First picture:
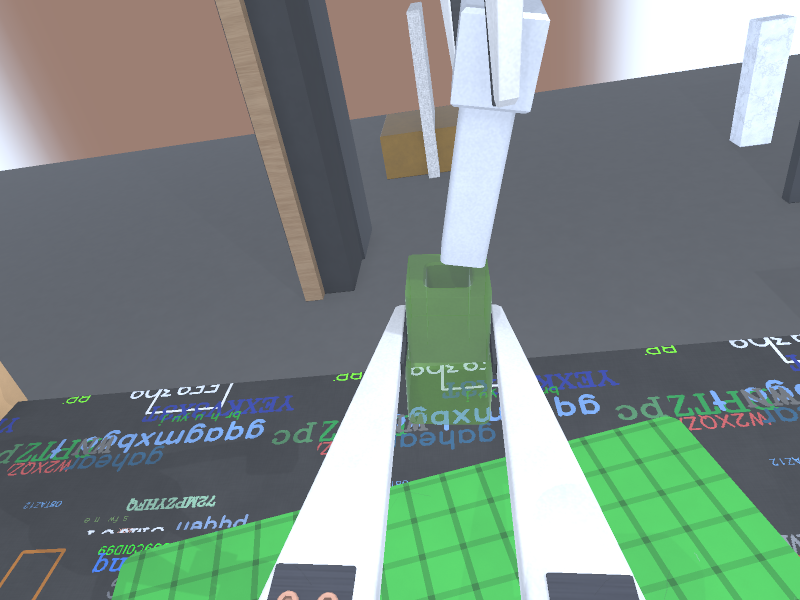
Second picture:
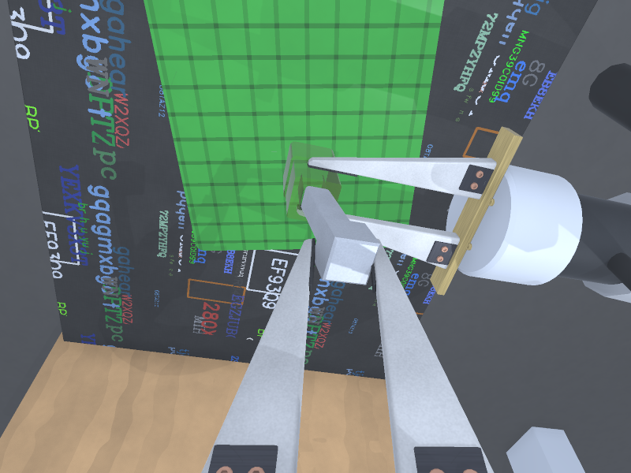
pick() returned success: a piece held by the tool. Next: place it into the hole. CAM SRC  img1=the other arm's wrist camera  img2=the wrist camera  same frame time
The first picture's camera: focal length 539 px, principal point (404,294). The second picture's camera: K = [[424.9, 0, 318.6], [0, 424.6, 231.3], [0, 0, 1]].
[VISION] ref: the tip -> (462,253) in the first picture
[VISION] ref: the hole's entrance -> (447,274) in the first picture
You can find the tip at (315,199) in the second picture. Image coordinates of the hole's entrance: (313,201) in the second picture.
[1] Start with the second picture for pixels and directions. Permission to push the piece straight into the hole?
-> Not yet. Swing the piece's tail end 8° to the left and 4° away from the viewer, pivoting on its tip. Turn it 2° anticlockwise, as seen from its tail end. Move the piece 1.0 mm to the left and 4.9 mm away from the viewer. Then slide it straight in.
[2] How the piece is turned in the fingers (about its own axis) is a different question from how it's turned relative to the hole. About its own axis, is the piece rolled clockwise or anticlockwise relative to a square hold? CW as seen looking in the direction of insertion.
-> clockwise
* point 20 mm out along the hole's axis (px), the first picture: (447,219)
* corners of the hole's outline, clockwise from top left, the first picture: (426,263), (468,262), (470,286), (425,286)
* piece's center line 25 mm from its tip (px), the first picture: (474,183)
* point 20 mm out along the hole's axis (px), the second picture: (316,218)
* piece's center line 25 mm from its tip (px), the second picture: (325,217)
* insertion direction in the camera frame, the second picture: [-0.08, -0.51, 0.86]
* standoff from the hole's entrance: 7.5 mm
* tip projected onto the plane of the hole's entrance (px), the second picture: (314,193)
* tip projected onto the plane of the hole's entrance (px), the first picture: (462,272)
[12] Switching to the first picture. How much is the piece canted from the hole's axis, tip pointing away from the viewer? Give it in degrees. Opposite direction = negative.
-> 6
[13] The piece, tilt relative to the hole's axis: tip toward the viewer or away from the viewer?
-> away
